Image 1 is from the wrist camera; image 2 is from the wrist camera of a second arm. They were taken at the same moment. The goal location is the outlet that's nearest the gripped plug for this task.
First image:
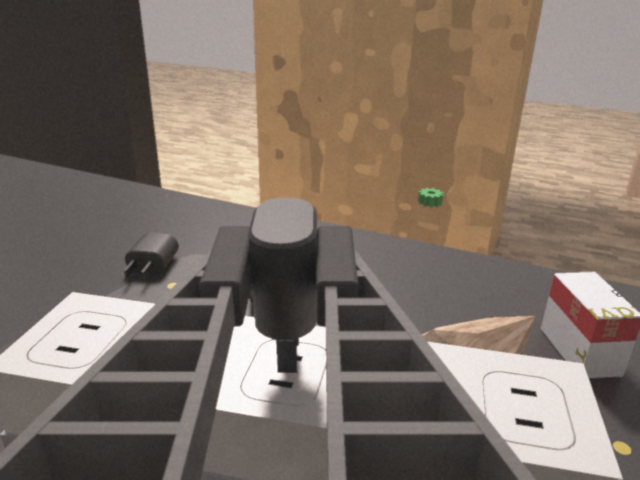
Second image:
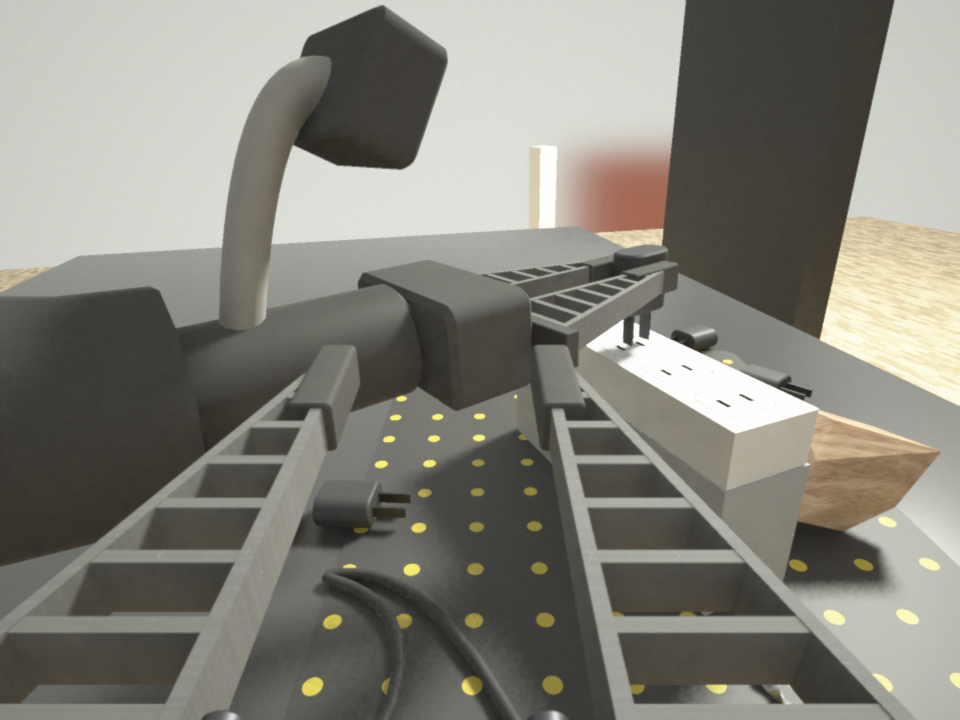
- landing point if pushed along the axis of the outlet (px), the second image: (635, 344)

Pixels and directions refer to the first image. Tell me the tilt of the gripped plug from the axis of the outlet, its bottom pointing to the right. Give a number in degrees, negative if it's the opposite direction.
1
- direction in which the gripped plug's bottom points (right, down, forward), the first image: [0.00, 0.88, 0.47]
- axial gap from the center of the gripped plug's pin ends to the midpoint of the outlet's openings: 1.7 mm
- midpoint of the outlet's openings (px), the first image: (286, 369)

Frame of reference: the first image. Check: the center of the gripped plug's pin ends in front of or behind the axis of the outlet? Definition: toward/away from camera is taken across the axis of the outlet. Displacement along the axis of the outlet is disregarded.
behind

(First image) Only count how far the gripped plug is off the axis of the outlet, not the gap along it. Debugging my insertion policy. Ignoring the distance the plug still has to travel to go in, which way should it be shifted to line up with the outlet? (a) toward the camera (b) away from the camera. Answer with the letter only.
a
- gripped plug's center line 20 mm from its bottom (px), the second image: (637, 305)

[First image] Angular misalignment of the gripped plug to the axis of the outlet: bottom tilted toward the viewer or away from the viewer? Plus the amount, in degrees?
1° away
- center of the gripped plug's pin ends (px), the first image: (288, 358)

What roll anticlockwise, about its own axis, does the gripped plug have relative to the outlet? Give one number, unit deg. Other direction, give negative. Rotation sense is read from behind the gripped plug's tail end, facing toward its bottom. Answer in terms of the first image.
12

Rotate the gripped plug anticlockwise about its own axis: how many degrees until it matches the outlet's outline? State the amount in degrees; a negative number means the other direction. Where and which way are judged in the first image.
-12
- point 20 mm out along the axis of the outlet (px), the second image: (633, 309)
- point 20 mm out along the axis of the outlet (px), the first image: (285, 316)
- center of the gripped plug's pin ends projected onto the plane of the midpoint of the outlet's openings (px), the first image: (288, 362)
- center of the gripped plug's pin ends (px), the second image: (635, 341)
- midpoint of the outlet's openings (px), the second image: (630, 345)

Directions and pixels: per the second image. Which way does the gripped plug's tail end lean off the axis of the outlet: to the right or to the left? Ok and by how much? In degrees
2° left
